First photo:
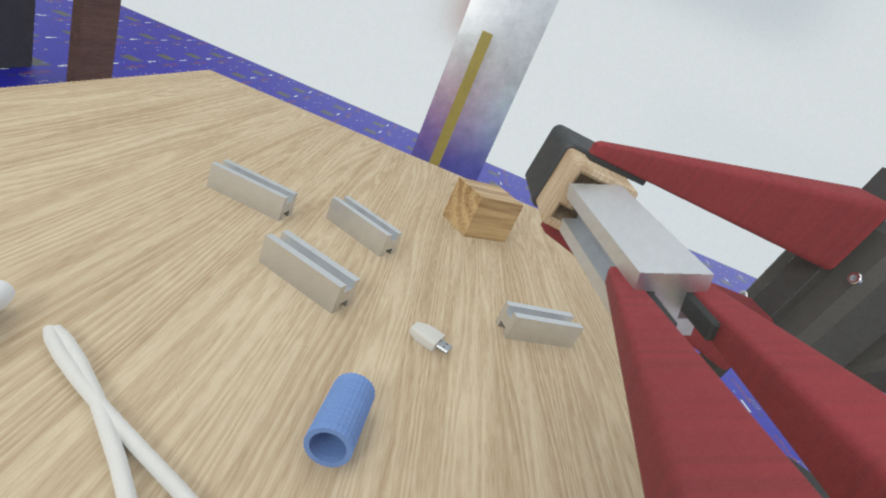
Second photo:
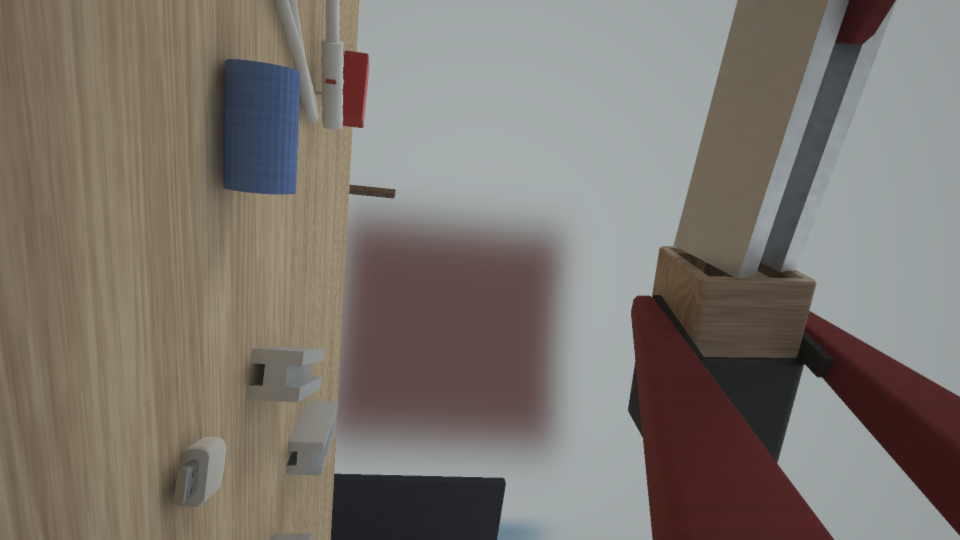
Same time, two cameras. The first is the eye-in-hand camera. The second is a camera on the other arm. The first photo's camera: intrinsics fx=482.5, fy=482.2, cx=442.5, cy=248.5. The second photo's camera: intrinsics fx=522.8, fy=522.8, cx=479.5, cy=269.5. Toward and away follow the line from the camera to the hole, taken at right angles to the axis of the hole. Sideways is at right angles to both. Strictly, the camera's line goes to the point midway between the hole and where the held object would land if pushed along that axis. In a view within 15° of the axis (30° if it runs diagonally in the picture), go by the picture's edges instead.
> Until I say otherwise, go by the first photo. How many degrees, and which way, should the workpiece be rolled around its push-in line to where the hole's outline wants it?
22.3° clockwise.
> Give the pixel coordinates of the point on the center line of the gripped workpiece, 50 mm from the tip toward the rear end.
x=657, y=293
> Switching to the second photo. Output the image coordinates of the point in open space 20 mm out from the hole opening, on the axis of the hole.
x=751, y=167
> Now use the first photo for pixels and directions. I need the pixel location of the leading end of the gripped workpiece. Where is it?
x=589, y=208
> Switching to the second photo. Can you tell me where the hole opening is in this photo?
x=731, y=262
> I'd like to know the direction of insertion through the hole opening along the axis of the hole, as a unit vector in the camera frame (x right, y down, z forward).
[-0.04, 0.95, 0.32]
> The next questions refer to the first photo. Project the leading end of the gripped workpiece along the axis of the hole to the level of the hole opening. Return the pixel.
x=589, y=207
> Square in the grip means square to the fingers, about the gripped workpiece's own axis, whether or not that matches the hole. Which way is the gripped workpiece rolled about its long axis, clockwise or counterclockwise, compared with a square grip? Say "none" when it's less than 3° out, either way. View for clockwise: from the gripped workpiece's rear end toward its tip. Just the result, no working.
none
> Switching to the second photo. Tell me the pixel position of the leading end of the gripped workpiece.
x=733, y=257
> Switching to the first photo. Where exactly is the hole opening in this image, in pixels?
x=589, y=207
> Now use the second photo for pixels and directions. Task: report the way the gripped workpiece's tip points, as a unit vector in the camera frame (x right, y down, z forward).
[-0.09, 0.91, 0.42]
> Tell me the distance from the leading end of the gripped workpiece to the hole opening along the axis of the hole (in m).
0.0011 m
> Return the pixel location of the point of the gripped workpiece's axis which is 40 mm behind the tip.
x=797, y=53
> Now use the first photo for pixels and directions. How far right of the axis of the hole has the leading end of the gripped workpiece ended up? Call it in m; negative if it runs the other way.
+0.0001
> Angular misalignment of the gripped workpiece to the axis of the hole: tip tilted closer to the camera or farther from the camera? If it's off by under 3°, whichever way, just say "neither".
Closer
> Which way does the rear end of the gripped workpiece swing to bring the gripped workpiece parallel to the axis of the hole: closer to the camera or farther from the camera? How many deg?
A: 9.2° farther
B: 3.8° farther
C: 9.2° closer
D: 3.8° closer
D
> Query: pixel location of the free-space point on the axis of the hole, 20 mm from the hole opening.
x=603, y=234
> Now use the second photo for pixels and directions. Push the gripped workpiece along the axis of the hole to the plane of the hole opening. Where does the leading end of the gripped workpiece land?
x=732, y=262
